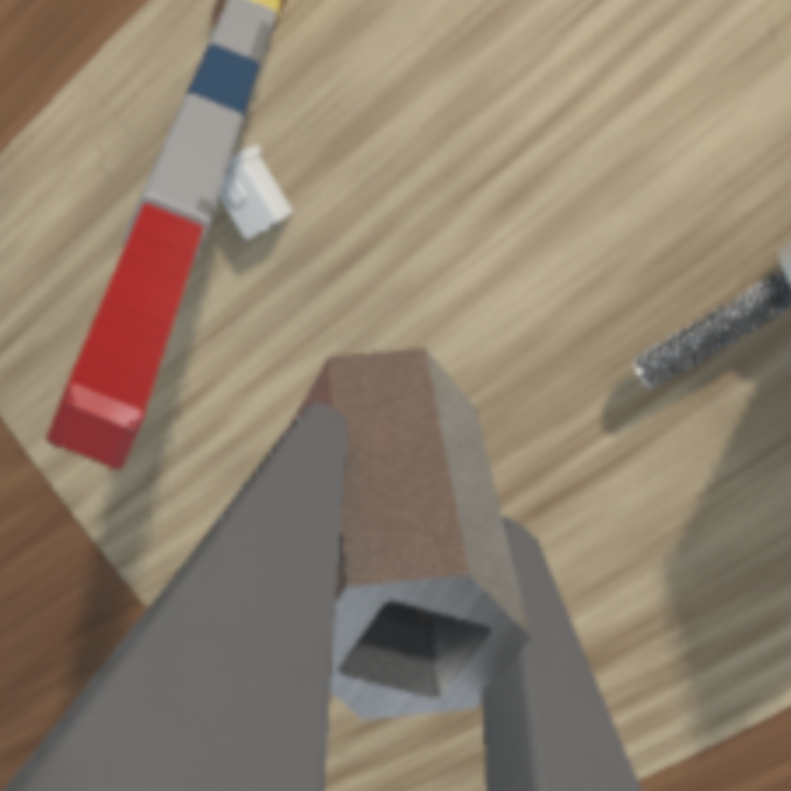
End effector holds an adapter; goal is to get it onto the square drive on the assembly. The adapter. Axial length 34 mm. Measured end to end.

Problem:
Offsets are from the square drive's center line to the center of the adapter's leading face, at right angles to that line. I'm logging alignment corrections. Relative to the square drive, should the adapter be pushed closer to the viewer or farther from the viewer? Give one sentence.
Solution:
It should be pushed farther from the viewer.
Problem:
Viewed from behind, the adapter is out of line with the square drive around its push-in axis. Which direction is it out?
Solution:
Clockwise
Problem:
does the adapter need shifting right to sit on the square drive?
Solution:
no
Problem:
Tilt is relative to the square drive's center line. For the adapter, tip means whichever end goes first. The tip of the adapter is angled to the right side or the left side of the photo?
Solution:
It is angled to the left side.
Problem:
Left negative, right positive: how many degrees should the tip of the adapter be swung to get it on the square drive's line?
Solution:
6°
